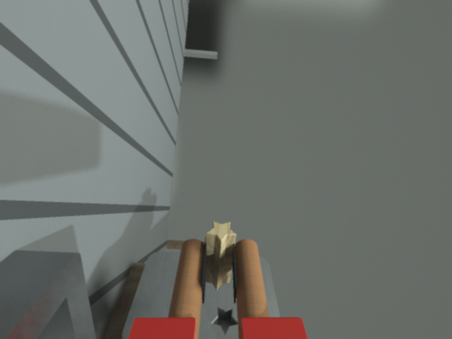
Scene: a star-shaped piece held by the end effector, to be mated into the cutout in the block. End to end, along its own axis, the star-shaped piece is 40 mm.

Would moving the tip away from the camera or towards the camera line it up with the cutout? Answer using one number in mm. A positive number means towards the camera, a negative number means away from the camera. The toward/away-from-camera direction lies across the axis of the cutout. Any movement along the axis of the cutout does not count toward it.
+4.3

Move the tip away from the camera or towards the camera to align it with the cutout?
towards

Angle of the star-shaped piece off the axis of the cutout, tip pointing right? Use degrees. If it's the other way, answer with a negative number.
0
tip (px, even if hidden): [216, 278]
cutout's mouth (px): [225, 318]
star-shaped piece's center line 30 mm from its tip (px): [220, 243]
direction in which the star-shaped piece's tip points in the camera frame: [-0.08, 0.87, 0.49]
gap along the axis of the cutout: 33.6 mm
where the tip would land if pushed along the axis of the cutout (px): [213, 310]
